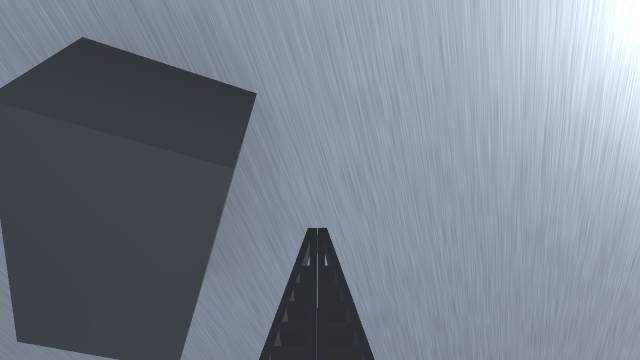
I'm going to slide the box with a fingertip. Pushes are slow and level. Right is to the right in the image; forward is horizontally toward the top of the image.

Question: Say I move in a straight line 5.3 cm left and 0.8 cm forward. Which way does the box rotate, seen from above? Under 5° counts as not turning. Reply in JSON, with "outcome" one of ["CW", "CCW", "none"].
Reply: {"outcome": "none"}
